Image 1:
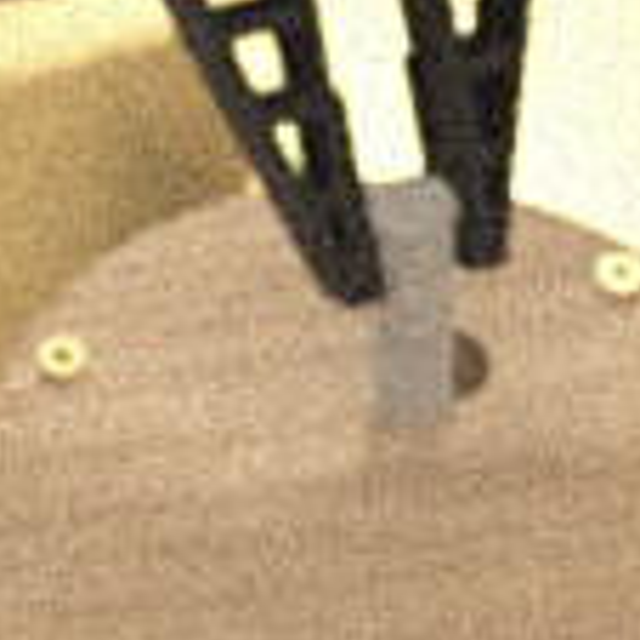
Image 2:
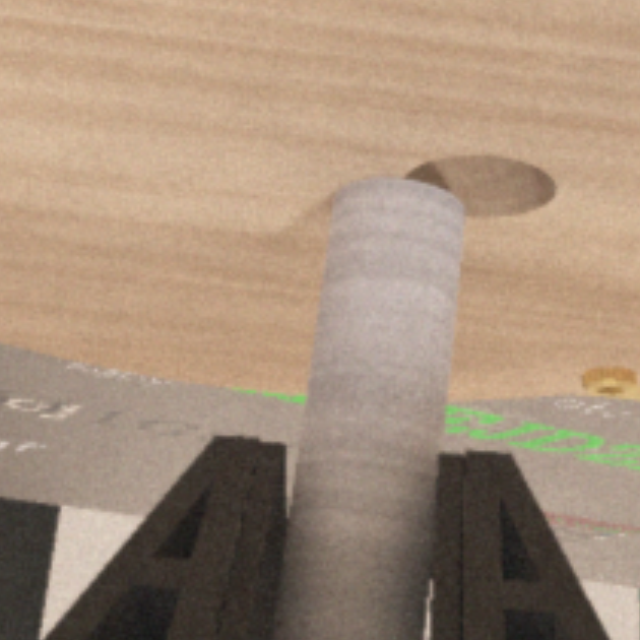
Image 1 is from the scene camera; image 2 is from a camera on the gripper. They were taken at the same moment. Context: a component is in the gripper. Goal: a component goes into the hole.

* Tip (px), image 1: (412, 396)
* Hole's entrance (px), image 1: (446, 365)
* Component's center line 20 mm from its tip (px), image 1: (412, 294)
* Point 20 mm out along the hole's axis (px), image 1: (455, 263)
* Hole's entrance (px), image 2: (479, 188)
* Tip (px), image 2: (399, 207)
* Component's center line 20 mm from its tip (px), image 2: (370, 452)
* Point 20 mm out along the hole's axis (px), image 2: (470, 444)
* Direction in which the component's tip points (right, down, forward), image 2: [0.12, -0.91, 0.40]
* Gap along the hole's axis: 0 mm
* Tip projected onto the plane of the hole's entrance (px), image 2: (399, 202)
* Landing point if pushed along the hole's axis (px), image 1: (412, 398)

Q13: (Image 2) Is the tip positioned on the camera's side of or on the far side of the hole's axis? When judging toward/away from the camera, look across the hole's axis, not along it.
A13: Far side

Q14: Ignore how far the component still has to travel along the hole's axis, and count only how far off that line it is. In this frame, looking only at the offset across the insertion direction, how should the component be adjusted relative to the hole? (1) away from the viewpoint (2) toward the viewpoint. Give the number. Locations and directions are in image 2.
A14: 2

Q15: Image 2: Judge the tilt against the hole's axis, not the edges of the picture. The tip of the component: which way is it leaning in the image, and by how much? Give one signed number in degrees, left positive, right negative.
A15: -3°

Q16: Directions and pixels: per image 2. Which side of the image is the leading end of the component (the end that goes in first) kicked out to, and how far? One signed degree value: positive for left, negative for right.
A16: -3°

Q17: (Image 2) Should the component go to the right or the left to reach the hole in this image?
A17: The right

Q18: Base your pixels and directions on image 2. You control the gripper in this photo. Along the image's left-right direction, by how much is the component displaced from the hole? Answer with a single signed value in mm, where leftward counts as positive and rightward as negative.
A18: +6 mm

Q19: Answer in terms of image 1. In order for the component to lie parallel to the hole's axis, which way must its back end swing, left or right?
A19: Right
